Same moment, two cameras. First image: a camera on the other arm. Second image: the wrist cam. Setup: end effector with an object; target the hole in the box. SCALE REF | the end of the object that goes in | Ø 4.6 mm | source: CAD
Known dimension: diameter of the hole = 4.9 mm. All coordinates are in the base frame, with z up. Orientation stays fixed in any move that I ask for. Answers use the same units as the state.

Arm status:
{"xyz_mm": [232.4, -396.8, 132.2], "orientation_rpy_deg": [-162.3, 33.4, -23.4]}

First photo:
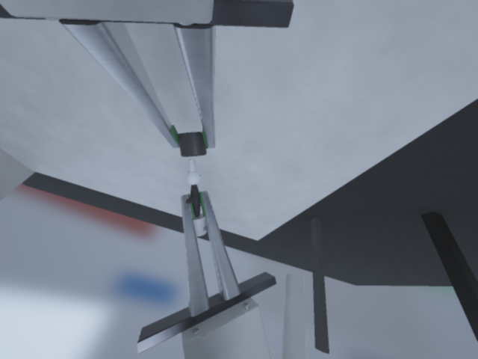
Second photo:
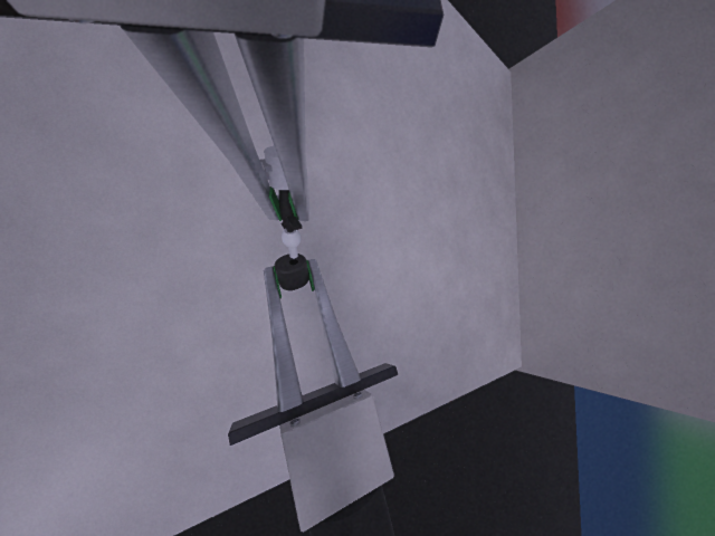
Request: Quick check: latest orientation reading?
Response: [-162.3, 33.4, -23.4]
